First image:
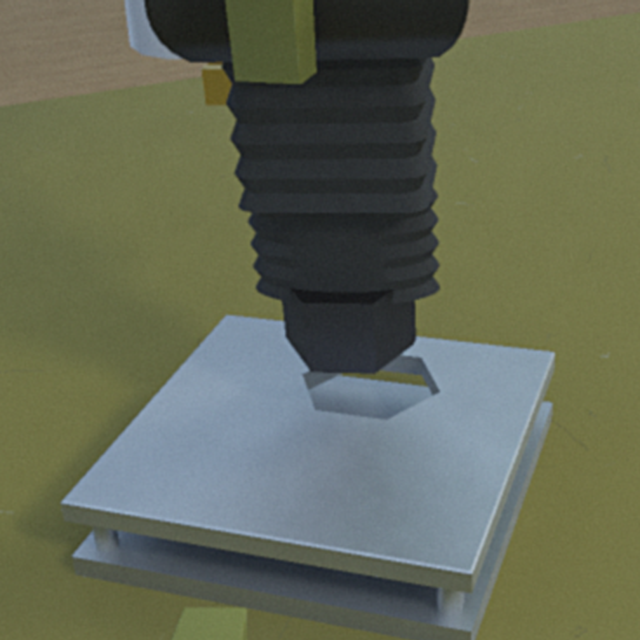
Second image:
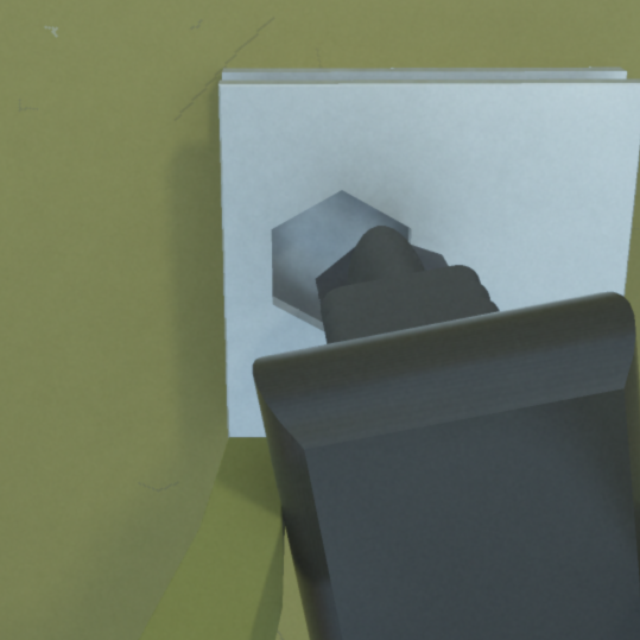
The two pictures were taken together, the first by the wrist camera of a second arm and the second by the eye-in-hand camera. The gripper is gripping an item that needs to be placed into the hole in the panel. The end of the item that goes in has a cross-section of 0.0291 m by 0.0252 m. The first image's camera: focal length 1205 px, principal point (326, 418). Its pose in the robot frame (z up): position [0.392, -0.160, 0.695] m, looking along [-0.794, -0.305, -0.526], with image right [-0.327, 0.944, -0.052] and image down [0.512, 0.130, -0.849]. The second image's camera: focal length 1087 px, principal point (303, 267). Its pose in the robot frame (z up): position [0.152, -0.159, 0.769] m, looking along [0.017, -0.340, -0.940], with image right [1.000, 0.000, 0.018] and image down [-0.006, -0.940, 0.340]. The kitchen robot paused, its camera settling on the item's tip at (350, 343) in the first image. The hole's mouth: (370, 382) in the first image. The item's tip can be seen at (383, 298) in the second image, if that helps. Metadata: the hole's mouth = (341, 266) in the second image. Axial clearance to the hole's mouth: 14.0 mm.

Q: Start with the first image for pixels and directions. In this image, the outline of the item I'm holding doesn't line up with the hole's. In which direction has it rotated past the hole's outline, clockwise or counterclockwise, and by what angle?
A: Counterclockwise, 10°.

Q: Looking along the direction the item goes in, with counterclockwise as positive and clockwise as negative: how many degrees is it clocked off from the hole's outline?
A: 10°

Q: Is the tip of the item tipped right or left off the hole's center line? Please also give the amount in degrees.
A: right, 1 degree

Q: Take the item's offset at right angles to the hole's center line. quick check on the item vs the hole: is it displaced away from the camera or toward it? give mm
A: toward the camera, 6.8 mm

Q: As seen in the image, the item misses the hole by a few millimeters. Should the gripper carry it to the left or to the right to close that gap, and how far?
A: To the right, 3.9 mm

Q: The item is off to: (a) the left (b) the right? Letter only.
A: a

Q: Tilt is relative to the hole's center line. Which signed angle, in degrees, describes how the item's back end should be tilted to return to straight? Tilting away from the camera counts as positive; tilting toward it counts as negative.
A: +3°

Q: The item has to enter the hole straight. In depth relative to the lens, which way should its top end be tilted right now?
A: Away from the lens
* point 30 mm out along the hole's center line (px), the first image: (365, 263)
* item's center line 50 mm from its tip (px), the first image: (335, 125)
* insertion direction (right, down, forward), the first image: [0.05, 0.85, 0.53]
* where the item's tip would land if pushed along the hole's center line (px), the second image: (377, 273)
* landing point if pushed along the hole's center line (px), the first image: (353, 398)
